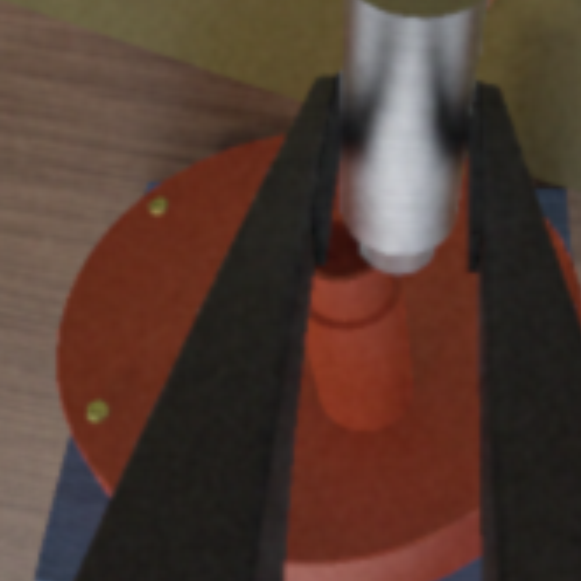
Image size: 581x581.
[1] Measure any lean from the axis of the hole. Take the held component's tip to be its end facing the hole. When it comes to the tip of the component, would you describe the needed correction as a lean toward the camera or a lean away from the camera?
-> Toward

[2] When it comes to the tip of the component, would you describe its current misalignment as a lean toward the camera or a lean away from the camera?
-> Away

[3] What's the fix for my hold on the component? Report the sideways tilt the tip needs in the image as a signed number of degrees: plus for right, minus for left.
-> 5.1°

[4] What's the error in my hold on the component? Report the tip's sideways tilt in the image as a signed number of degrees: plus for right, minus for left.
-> -5.1°

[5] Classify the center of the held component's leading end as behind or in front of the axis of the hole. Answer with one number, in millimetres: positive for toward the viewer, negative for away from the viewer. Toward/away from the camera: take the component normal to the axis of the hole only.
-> 2.9

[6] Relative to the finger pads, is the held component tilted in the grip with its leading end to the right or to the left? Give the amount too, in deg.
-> left, 1.8 degrees

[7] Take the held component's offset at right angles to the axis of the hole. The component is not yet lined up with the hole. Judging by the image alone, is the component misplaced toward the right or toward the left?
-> Toward the right
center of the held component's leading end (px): (397, 244)
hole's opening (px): (342, 246)
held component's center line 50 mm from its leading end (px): (414, 10)
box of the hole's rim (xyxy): [304, 219, 380, 276]
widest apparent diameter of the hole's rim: 76 px
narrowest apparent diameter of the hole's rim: 57 px
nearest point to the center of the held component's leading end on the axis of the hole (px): (341, 238)
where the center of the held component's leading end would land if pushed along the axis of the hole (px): (398, 253)
